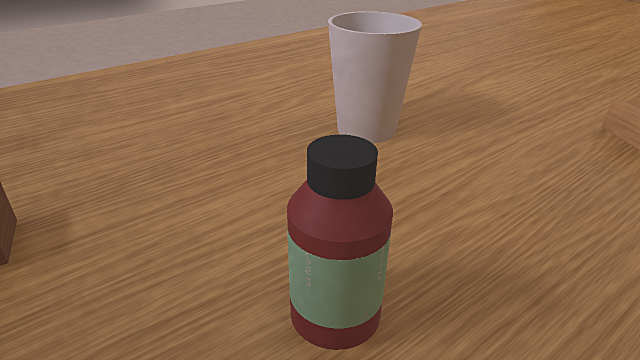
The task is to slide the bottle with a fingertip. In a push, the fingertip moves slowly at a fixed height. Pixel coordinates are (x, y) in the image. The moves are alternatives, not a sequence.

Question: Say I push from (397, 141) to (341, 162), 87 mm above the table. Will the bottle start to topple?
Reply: Yes

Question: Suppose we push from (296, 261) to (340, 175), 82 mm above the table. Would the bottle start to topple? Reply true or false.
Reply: true

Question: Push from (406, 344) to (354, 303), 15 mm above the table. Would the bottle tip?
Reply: No
